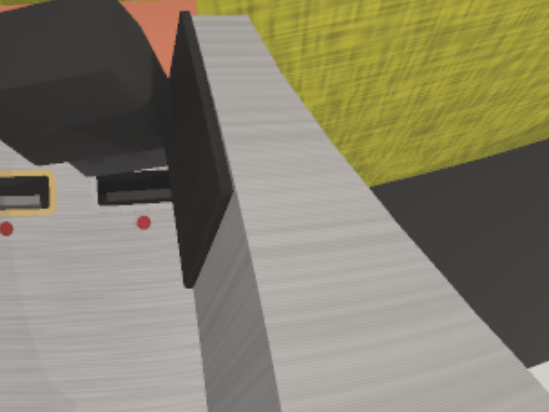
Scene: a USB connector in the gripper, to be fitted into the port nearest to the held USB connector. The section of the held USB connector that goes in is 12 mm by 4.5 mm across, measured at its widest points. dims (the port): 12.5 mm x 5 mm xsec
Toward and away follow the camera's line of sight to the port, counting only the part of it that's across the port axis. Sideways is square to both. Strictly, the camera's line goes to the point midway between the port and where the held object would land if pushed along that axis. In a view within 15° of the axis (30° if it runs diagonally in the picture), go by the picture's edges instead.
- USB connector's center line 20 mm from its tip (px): (74, 94)
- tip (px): (129, 155)
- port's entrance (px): (140, 187)
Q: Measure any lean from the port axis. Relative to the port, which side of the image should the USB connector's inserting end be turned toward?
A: Left
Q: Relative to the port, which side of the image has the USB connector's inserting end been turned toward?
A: Right
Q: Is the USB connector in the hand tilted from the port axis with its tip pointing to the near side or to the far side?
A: far side
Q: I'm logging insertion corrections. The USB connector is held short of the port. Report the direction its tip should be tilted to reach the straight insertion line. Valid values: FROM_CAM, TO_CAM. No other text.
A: TO_CAM
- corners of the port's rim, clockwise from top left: (96, 173), (180, 168), (184, 201), (98, 206)
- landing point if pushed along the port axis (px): (121, 178)
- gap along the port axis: 0.010 m
